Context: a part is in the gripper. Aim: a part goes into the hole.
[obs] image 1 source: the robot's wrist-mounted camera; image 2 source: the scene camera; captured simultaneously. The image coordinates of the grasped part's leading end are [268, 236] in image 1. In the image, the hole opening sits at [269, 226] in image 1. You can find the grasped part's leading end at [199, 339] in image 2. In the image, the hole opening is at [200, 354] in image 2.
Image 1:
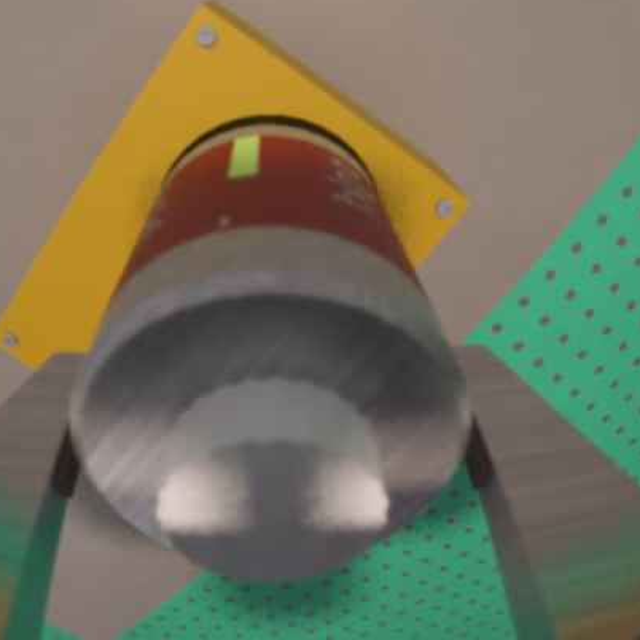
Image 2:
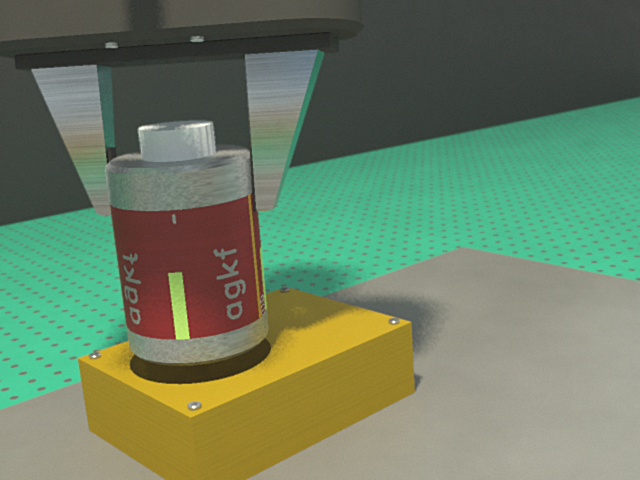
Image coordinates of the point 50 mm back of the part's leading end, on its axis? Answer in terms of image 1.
[269, 347]
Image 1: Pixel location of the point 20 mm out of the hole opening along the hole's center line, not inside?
[270, 259]
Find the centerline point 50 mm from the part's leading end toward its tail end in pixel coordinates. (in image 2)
[187, 225]
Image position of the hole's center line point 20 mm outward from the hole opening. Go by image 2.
[195, 310]
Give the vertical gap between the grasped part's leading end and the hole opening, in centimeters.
0.67 cm
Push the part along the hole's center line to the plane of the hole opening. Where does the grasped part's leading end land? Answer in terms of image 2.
[201, 354]
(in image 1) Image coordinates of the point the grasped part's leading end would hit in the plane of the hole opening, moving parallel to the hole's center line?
[268, 226]
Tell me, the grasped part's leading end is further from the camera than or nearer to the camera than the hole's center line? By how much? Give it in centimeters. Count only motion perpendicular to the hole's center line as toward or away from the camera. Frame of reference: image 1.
further, 0.01 cm
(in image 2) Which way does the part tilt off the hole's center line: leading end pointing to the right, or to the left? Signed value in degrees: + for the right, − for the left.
0
